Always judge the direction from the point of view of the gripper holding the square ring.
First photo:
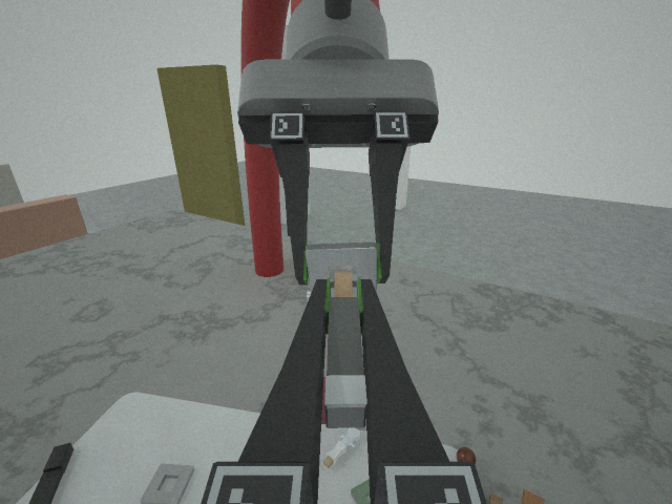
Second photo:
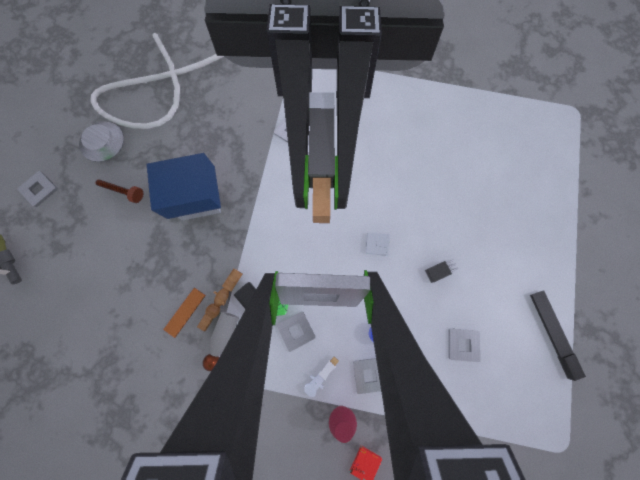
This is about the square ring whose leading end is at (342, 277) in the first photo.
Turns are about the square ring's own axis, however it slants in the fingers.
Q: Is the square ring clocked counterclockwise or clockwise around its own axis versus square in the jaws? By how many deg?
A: 3 degrees clockwise
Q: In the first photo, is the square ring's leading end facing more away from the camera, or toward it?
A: Toward
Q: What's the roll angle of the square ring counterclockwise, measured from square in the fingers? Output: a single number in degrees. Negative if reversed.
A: -3
